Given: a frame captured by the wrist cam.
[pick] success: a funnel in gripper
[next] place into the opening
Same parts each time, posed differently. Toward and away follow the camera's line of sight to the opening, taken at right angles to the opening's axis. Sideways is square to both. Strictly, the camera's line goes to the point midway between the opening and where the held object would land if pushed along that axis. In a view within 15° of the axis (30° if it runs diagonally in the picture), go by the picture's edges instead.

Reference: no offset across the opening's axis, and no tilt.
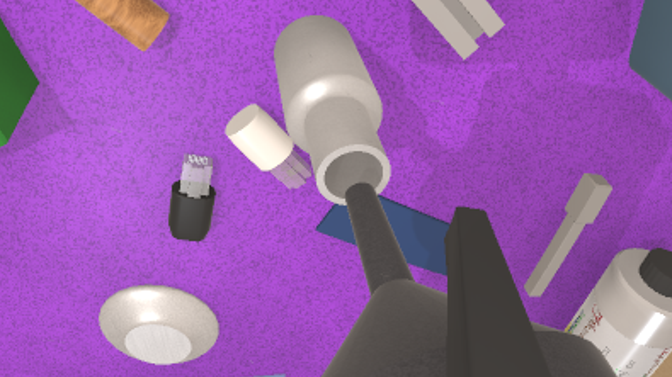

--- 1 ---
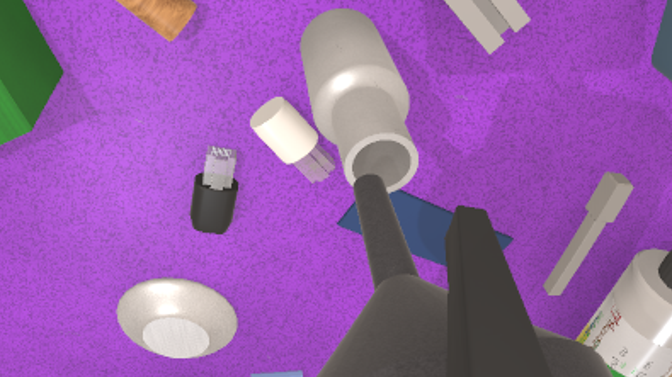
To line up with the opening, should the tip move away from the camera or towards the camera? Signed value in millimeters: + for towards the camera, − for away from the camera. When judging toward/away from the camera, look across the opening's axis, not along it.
-1.3
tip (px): (368, 186)

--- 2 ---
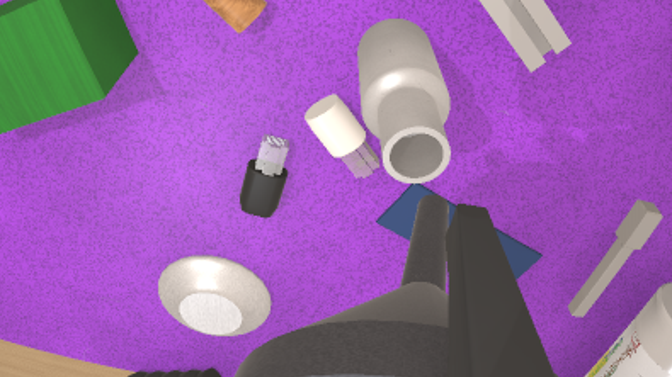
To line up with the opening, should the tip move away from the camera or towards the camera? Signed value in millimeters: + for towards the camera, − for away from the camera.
0.5
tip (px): (433, 206)

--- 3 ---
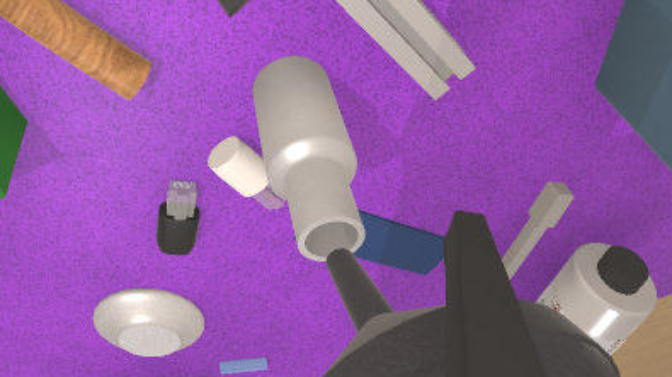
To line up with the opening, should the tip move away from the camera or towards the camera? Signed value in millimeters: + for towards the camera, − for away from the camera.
-6.0
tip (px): (340, 261)

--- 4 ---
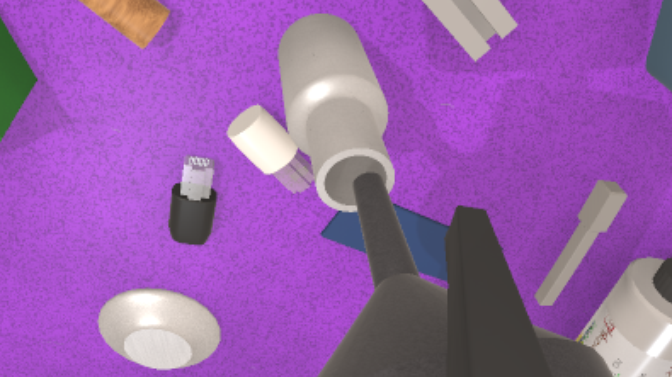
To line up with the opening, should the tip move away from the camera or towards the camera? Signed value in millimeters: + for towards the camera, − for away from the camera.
1.3
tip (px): (368, 184)

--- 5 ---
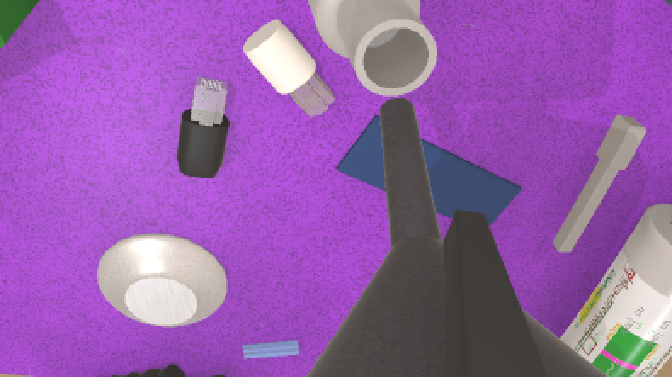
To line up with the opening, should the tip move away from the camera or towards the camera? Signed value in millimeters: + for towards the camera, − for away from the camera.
6.7
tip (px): (396, 109)

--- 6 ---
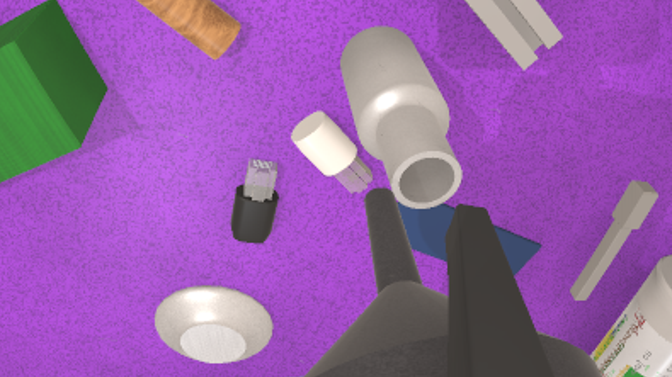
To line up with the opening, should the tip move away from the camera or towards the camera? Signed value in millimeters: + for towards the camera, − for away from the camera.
-7.6
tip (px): (379, 199)

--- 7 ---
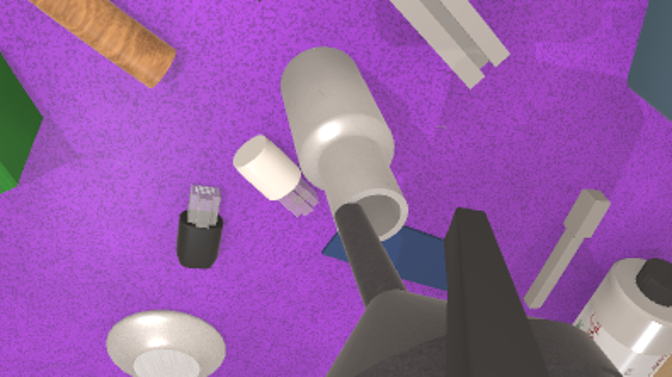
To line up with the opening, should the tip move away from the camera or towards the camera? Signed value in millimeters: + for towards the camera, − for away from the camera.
-6.4
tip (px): (349, 215)
